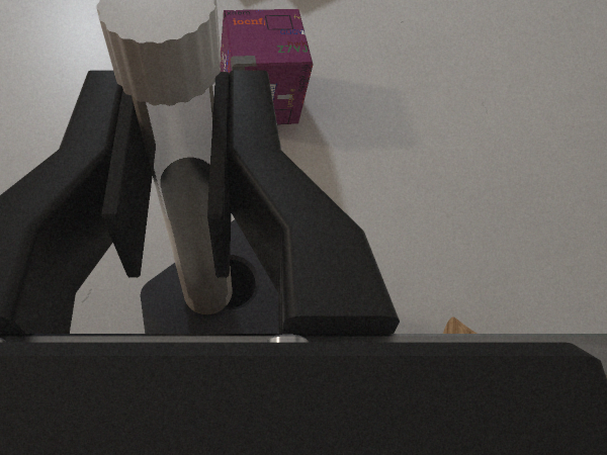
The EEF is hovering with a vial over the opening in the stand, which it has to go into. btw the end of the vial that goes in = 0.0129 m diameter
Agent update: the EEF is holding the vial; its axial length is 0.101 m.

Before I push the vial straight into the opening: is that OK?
Not yet. Tilt the vial's back end 6 degrees right, pivoting on its leading end. Shift the vial 5 mm right and 4 mm away from the camera. Then guide it straight in.
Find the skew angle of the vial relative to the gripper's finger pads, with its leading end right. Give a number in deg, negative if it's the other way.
0
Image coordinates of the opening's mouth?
[230, 281]
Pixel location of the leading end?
[208, 292]
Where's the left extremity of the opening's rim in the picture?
[204, 278]
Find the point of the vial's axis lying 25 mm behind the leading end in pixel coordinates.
[200, 250]
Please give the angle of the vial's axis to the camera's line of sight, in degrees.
23
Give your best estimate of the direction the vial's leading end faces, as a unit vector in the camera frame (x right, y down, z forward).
[0.00, 0.58, 0.81]
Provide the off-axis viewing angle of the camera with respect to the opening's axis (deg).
24
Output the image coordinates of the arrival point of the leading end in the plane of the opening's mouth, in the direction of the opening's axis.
[208, 294]
